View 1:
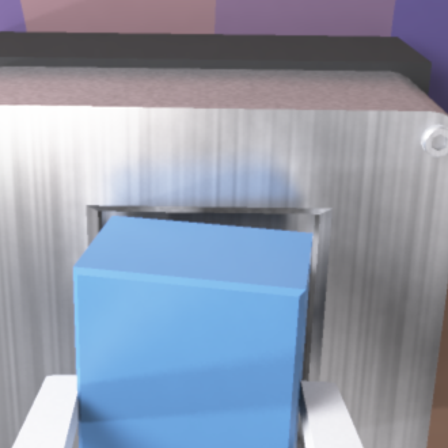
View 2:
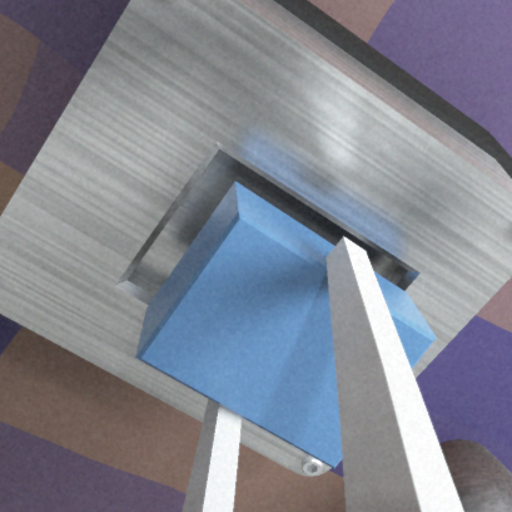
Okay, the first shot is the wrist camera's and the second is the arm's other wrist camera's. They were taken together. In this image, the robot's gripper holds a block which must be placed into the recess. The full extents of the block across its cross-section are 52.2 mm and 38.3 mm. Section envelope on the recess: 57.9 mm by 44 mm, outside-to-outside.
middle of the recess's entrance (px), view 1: (206, 346)
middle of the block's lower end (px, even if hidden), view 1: (207, 343)
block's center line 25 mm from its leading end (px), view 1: (183, 415)
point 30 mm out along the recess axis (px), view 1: (207, 433)
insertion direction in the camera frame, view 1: [0.01, -0.35, 0.94]
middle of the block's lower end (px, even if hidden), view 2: (278, 298)
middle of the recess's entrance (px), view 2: (267, 279)
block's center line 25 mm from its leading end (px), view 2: (289, 347)
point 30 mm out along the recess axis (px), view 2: (263, 351)
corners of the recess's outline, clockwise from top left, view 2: (218, 151), (409, 274), (308, 389), (125, 284)
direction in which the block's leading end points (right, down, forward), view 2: [-0.10, -0.24, 0.97]
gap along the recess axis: 5.5 mm
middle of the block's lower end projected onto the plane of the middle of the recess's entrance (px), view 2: (278, 287)
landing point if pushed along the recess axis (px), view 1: (207, 330)

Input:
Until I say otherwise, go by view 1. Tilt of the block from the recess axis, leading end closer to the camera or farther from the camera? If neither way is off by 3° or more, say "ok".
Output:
ok

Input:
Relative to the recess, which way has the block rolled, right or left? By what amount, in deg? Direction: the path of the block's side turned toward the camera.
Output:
right, 1°

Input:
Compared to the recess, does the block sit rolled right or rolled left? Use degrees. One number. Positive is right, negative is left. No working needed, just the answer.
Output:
+1

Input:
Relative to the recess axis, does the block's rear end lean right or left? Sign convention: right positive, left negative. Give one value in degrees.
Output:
-10

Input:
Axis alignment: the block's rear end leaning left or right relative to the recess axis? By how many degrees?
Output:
left, 10°

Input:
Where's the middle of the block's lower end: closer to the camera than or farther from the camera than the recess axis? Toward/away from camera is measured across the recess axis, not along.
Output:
closer
